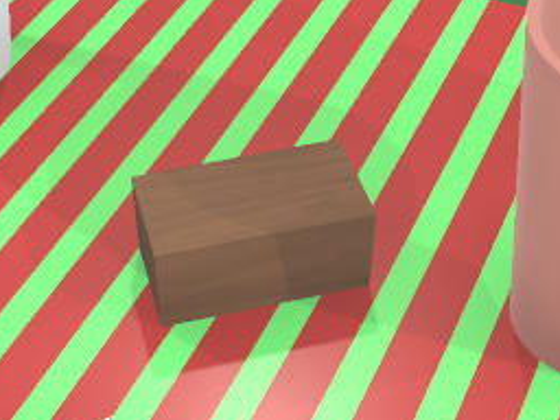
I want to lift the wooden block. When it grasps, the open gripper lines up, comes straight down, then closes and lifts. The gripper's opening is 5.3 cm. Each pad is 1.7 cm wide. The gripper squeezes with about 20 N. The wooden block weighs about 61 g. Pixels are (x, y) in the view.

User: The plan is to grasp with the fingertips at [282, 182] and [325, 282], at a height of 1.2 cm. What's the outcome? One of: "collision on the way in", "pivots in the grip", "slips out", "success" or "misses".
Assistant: success
